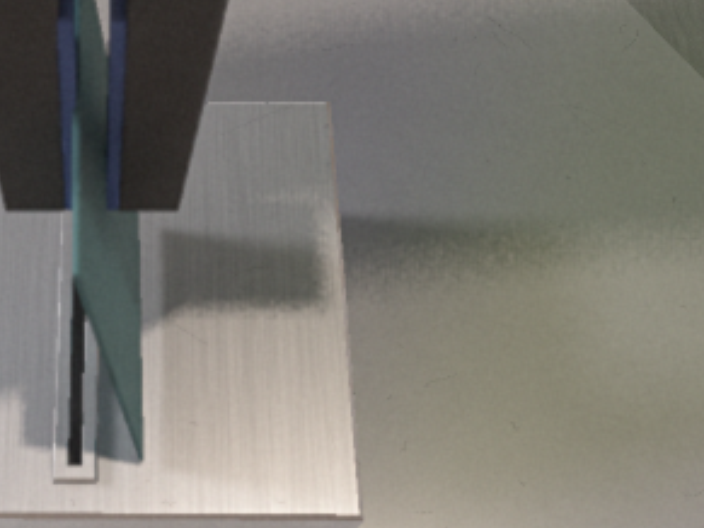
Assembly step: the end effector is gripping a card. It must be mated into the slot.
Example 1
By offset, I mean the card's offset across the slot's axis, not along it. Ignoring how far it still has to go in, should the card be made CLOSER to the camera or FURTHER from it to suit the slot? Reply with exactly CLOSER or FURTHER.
FURTHER
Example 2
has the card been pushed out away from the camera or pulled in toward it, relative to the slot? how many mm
pulled in toward the camera, 1.6 mm
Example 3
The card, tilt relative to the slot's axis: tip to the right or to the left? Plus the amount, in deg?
4.5° right
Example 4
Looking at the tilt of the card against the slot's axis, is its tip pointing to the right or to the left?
Right
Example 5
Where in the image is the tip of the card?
x=139, y=333
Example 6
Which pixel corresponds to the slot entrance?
x=78, y=334
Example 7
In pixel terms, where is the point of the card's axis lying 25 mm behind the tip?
x=126, y=283
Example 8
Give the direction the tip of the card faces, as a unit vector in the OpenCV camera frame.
[0.14, 0.36, 0.92]
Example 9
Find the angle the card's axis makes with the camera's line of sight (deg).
22.7
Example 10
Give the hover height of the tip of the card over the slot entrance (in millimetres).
0.5
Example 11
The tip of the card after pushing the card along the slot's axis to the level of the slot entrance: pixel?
x=139, y=334
